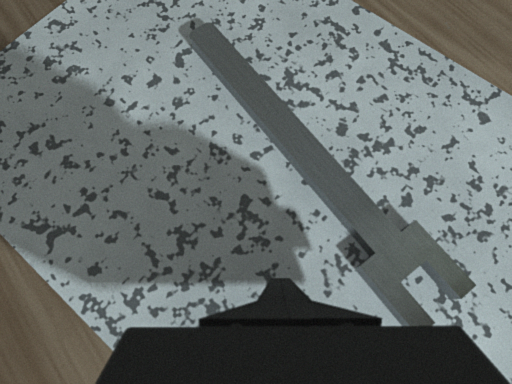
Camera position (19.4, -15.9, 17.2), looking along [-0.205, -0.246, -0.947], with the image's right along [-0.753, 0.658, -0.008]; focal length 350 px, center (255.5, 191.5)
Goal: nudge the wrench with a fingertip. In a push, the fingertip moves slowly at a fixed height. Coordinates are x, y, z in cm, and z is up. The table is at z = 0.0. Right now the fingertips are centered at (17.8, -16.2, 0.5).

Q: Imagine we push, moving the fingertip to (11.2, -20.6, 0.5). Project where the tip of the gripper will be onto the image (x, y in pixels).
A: (315, 134)

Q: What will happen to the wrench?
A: It slides along with almost no turn.
